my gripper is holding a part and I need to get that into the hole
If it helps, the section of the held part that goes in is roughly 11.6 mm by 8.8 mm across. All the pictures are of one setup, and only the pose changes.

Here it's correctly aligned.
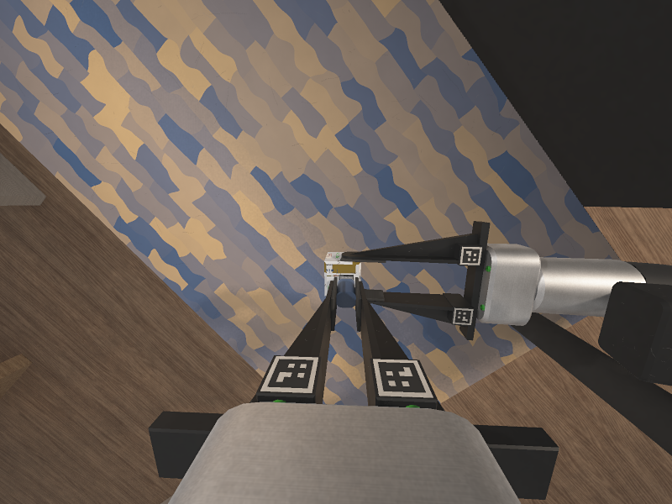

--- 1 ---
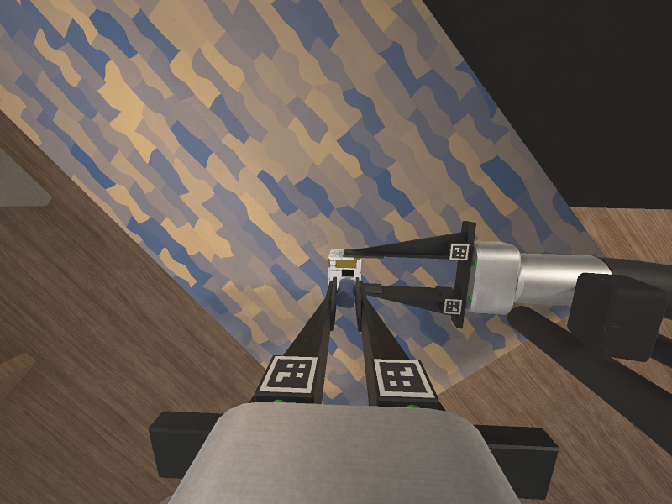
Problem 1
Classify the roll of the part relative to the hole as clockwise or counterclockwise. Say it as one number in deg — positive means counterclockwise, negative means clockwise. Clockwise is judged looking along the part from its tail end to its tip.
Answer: -7

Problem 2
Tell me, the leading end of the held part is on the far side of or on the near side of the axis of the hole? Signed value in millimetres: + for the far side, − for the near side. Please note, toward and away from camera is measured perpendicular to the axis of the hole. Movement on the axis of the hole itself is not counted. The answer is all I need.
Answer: -1.6

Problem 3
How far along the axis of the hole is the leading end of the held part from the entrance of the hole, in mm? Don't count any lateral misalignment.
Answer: Can't tell exactly at this size: probably 13 to 37 mm. A closer look would settle it.

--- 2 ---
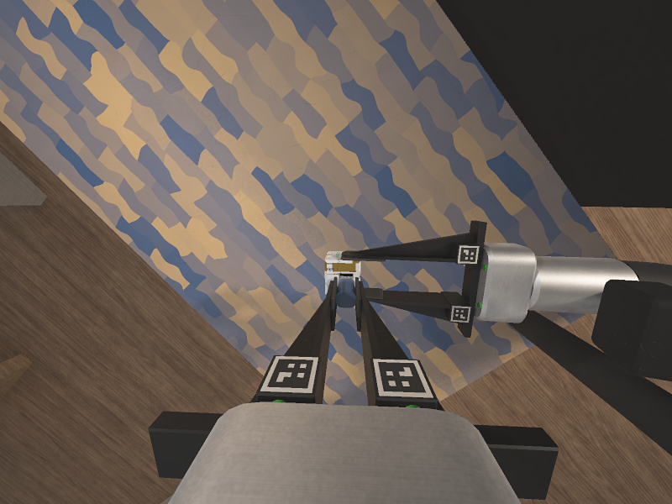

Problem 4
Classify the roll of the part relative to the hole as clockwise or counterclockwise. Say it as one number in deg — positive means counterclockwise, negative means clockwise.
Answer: 0

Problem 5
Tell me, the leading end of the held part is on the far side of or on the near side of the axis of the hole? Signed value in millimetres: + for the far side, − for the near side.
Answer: 0.1

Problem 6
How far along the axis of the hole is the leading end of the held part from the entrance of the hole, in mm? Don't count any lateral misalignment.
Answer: Can't tell exactly at this size: probably 0 to 17 mm. A closer look would settle it.

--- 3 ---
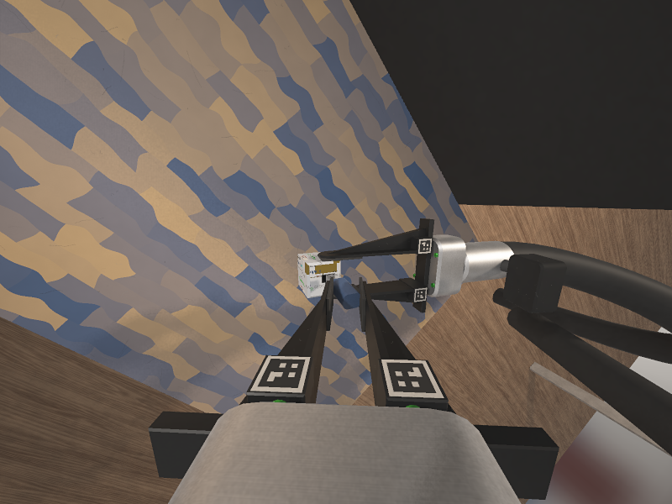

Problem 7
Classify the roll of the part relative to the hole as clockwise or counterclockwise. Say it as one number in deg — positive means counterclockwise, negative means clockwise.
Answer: 1

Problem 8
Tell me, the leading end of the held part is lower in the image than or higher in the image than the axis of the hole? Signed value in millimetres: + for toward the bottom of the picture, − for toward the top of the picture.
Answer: -4.0
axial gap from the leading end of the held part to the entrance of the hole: 10.3 mm

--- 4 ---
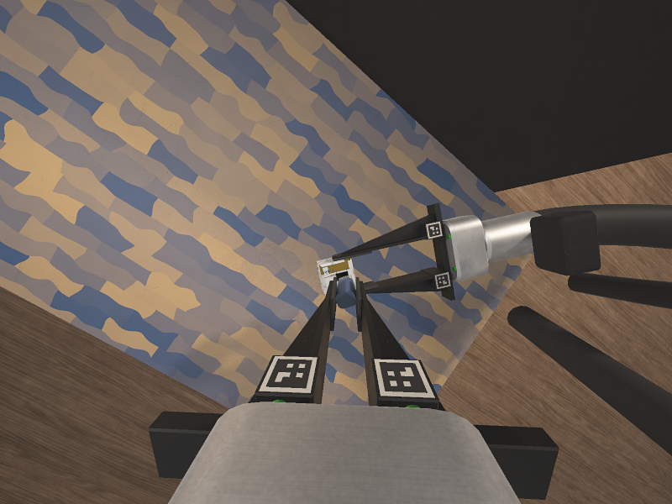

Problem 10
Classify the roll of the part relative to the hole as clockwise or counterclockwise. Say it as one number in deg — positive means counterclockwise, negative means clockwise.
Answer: 7

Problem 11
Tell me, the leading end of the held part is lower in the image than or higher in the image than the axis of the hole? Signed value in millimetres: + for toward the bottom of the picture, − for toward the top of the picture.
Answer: -1.0

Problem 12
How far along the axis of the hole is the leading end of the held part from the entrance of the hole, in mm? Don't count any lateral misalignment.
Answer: Can't tell exactly at this size: probably 14 to 38 mm. A closer look would settle it.

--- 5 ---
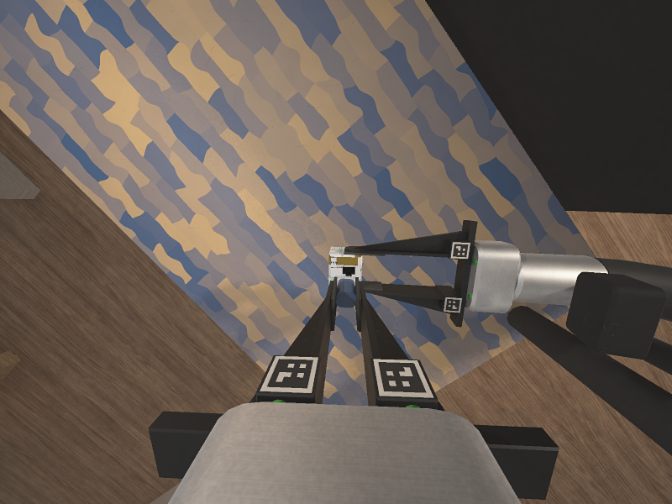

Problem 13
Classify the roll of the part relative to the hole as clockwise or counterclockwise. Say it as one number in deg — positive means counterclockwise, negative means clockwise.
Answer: -2

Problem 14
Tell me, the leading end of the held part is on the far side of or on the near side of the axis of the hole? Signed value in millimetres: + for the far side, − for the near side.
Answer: 1.3

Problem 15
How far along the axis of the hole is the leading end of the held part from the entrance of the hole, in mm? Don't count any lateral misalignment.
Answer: Can't tell exactly at this size: probably 12 to 36 mm. A closer look would settle it.

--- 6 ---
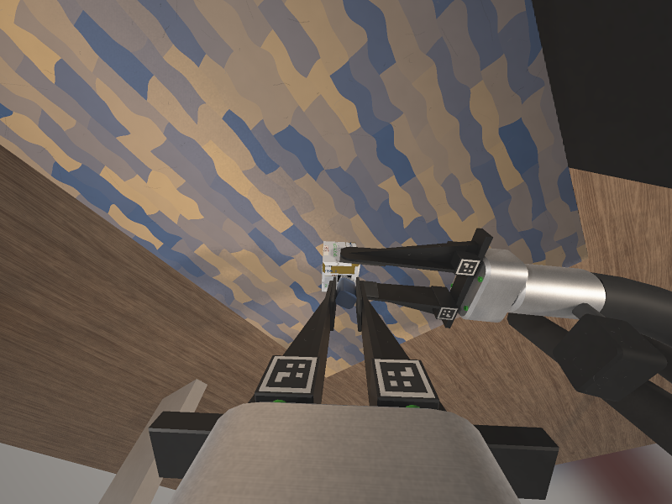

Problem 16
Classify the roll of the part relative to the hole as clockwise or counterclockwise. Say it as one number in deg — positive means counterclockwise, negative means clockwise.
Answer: -20

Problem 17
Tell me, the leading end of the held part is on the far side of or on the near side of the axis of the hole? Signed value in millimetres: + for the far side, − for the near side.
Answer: -0.3
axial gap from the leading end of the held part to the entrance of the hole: 2.0 mm

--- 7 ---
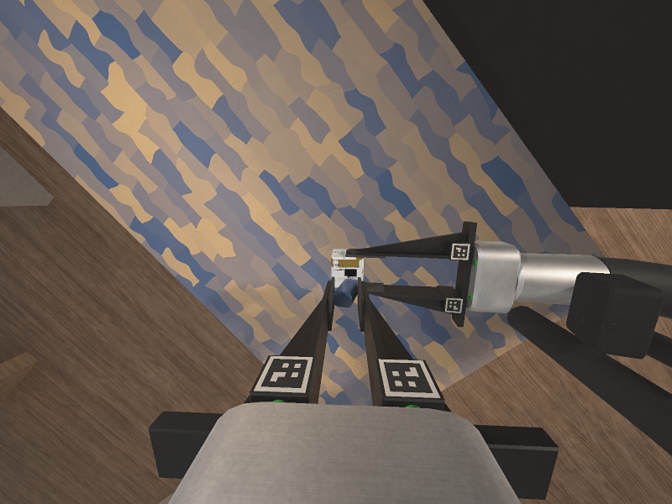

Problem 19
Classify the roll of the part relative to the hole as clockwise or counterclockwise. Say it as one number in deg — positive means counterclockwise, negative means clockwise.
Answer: 0

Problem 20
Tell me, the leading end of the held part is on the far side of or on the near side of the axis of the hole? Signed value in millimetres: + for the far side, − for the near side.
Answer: -1.6

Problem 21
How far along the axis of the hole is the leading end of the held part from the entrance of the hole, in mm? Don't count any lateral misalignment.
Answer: Can't tell exactly at this size: probably 17 to 42 mm. A closer look would settle it.
